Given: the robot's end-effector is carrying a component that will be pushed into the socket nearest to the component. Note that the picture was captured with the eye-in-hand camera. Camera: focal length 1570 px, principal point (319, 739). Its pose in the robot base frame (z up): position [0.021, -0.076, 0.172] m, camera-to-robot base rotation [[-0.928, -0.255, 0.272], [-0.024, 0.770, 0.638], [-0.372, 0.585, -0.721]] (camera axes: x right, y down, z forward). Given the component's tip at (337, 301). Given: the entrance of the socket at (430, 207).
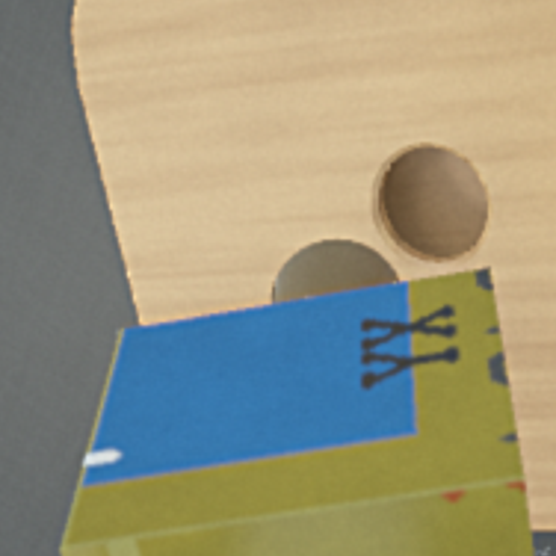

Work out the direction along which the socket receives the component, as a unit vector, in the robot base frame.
[0.00, 0.00, -1.00]

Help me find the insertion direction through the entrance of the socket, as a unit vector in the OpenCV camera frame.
[0.37, -0.58, 0.72]

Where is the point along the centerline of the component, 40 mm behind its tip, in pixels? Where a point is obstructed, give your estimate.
(331, 526)

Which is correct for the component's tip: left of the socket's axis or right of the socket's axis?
Right

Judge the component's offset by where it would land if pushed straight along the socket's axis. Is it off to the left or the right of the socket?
right

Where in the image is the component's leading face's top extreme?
(337, 239)

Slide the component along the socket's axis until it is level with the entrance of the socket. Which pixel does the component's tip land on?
(441, 191)

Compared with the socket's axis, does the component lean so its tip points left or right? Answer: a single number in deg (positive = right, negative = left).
-21

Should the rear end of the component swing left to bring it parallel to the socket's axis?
Yes

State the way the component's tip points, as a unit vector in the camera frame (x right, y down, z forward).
[0.02, -0.63, 0.78]

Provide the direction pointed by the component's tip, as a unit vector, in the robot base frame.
[0.35, 0.01, -0.94]

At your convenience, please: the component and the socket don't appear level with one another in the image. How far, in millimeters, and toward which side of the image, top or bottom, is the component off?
Toward the top, 2.0 mm

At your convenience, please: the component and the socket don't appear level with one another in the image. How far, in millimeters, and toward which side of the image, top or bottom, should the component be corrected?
Toward the bottom, 2.0 mm

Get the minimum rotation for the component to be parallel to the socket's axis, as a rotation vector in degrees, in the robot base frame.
[-1, 21, 0]

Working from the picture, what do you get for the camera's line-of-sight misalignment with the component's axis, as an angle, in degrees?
23°

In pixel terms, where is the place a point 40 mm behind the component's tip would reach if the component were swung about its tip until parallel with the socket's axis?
(142, 506)

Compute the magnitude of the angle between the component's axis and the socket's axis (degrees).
21°
